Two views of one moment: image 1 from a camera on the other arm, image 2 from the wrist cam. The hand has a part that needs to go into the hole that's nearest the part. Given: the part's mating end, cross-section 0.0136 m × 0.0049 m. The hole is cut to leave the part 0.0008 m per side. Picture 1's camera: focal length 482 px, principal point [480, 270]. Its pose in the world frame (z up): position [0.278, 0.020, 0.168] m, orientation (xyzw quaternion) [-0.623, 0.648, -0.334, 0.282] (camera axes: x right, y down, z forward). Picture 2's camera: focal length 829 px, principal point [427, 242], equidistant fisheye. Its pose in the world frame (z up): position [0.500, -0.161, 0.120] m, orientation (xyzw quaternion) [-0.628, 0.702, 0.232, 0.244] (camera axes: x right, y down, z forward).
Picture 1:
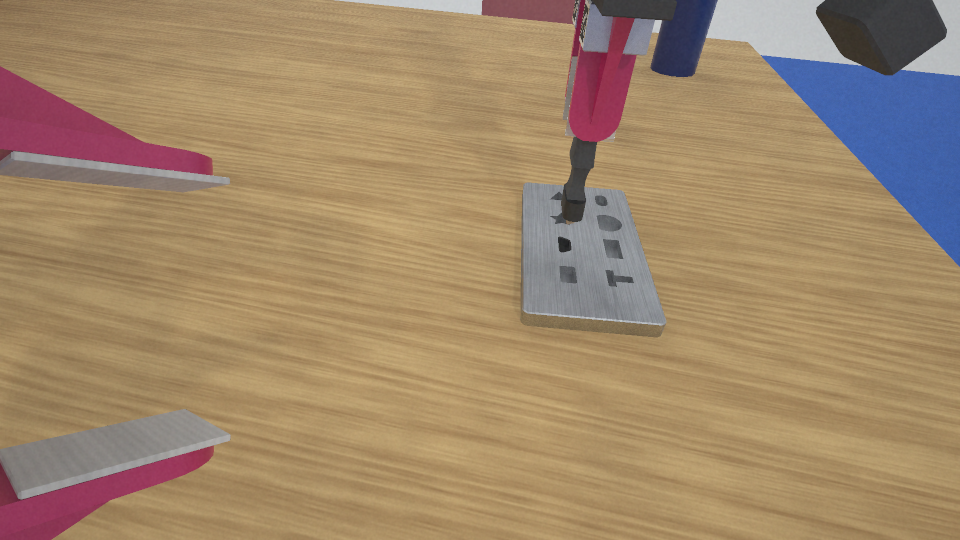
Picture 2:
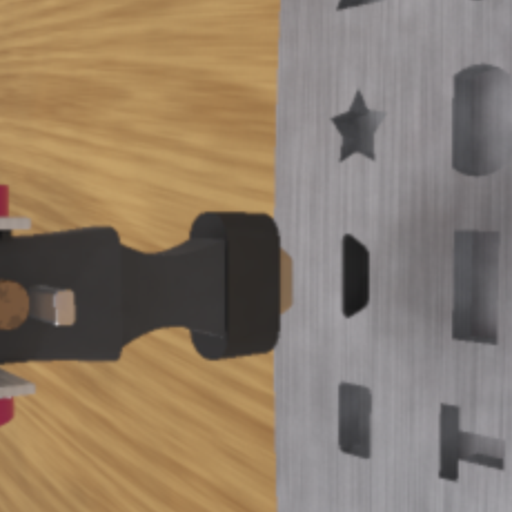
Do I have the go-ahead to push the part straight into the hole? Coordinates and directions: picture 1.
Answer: Yes. It's lined up and straight, so slide it straight in.
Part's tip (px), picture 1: [569, 218]
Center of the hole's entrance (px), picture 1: [564, 244]
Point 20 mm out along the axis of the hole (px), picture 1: [570, 215]
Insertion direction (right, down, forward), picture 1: [-0.05, 0.78, 0.62]
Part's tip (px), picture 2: [283, 281]
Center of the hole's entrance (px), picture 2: [355, 276]
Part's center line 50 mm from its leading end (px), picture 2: [11, 298]
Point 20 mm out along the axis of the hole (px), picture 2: [273, 282]
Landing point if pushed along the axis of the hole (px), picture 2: [355, 276]
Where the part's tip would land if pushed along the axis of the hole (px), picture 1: [564, 244]
